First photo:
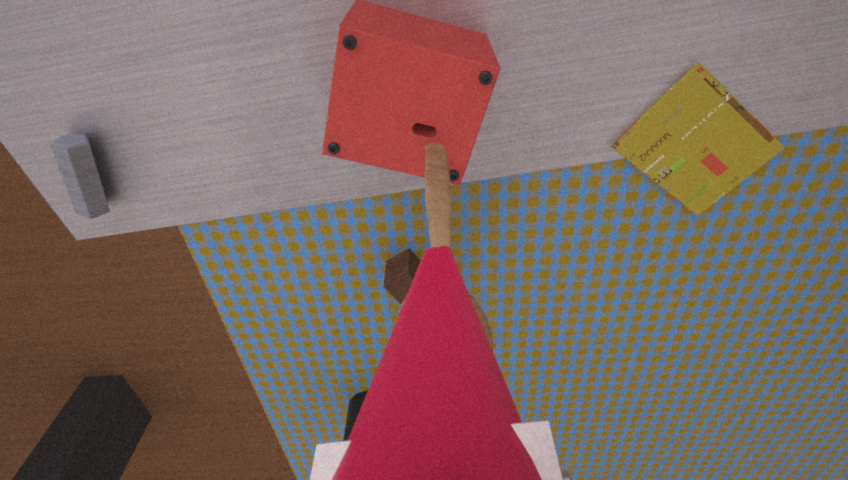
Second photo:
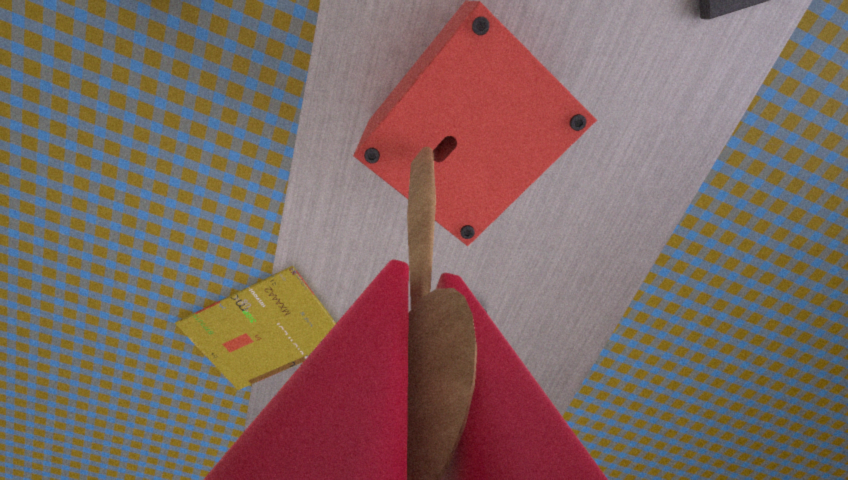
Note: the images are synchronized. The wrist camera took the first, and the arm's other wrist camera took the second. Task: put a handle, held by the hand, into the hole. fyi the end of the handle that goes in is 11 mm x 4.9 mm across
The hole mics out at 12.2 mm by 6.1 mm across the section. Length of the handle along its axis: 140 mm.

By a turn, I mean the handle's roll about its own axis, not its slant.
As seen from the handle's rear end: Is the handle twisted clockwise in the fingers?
Yes
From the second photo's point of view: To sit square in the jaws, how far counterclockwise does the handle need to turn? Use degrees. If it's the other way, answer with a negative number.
+21
